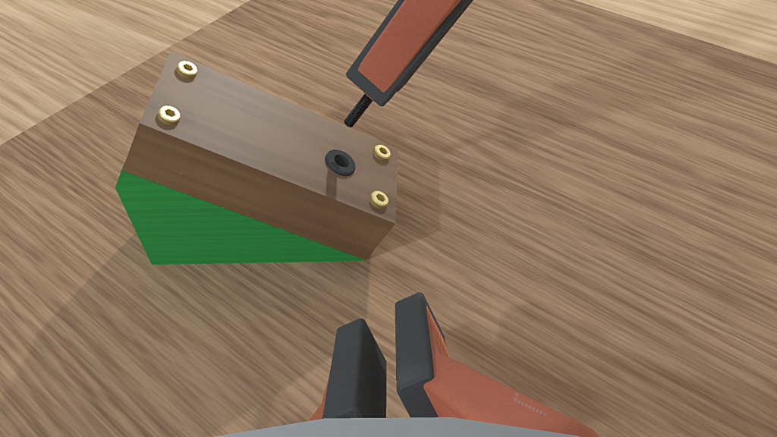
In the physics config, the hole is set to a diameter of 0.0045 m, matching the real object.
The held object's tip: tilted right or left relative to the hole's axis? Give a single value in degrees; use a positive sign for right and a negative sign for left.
-4
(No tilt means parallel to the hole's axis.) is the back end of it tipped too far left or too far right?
right
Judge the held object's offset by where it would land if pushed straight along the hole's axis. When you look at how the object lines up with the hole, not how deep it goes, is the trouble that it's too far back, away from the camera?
Yes
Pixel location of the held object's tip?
[348, 123]
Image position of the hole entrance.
[341, 160]
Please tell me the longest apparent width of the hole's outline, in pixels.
17
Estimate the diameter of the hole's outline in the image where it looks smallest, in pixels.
10
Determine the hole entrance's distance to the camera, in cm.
19.1 cm
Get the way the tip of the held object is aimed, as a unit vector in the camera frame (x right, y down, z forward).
[-0.53, 0.55, 0.65]
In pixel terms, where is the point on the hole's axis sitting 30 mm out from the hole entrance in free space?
[395, 79]
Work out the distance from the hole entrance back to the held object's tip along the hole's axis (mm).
7
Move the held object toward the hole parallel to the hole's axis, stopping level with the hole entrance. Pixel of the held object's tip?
[337, 140]
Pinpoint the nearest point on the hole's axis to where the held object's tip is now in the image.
[353, 143]
